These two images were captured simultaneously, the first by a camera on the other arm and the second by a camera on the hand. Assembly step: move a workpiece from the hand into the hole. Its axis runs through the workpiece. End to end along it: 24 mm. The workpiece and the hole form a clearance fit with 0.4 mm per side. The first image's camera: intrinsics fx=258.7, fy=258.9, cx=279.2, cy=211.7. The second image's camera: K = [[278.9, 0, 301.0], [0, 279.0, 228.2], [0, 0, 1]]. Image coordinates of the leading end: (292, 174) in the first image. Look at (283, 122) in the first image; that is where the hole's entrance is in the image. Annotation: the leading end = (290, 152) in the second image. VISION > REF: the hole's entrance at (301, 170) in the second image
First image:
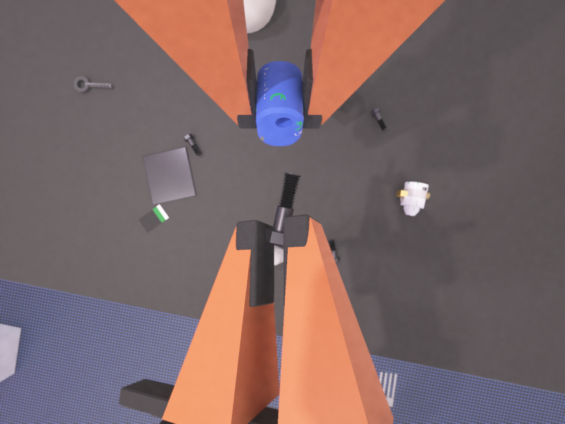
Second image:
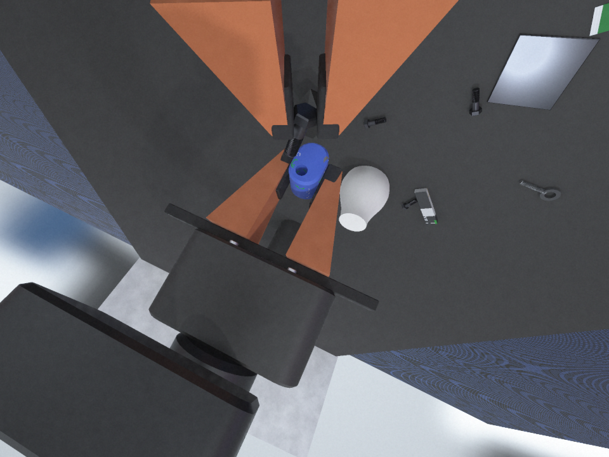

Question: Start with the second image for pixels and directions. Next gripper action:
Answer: Tilt the workpiece's rear end 19° left and 10° towards the camera, pivoting on its leading end. Shift the workpiece 4.9 mm right and 3.0 mm away from the camera. Then guide it straight in.

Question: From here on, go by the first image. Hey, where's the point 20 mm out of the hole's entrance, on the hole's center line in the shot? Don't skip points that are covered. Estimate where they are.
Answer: (284, 171)

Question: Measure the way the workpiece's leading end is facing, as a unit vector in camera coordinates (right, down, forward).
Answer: [0.21, -0.98, -0.07]

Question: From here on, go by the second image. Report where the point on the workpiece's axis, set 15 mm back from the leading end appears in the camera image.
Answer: (300, 128)

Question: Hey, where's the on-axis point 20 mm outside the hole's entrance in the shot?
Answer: (300, 150)

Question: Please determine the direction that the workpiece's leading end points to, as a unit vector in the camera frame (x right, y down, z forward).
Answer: [-0.30, 0.44, 0.85]

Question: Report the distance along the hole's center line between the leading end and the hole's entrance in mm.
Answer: 23.3 mm

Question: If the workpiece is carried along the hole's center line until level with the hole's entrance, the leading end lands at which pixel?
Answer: (292, 175)

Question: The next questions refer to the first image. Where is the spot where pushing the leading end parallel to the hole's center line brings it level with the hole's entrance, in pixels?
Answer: (291, 114)

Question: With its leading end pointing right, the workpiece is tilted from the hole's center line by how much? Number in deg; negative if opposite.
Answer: 13

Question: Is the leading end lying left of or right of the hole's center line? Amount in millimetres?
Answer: 3.0 mm right

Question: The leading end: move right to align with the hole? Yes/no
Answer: no
